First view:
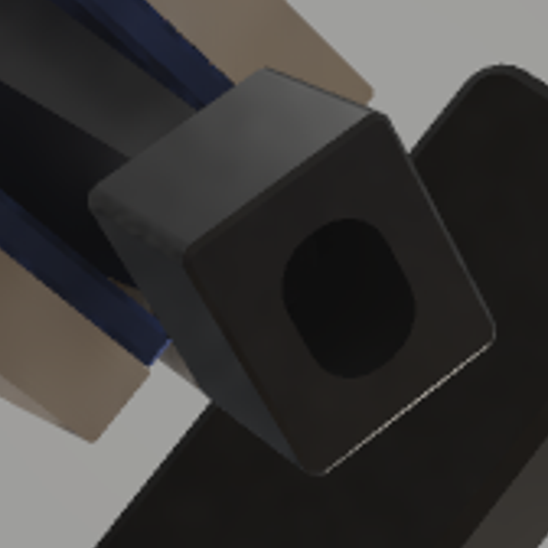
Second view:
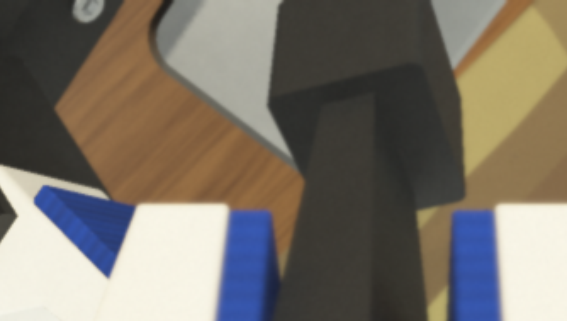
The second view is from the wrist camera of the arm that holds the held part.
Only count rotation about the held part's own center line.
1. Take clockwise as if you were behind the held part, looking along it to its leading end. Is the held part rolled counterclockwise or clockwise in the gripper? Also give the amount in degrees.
counterclockwise, 17°

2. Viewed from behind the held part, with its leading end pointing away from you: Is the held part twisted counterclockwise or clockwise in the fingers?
counterclockwise

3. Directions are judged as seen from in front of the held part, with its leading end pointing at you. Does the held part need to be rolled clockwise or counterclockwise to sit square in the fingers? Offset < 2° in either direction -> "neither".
counterclockwise

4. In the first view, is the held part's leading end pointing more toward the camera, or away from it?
toward

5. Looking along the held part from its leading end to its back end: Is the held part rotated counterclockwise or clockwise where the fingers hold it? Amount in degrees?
clockwise, 17°
